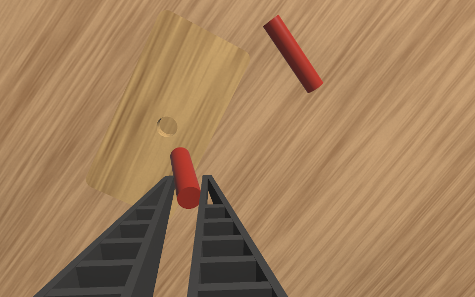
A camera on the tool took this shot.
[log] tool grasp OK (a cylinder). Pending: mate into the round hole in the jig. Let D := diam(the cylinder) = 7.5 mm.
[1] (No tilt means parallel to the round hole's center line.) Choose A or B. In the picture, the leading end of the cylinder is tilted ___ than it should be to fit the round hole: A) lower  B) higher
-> B
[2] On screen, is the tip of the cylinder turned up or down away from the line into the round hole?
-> up
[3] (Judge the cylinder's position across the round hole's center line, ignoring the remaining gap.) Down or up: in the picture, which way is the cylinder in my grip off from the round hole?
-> down
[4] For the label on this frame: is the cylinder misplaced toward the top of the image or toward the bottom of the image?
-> Bottom
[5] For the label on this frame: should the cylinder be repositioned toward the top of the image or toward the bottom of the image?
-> Top
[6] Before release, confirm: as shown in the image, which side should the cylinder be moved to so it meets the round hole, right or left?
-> Left
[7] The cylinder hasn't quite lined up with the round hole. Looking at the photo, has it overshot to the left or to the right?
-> It has overshot to the right.
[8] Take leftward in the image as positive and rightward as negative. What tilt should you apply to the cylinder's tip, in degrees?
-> -11°
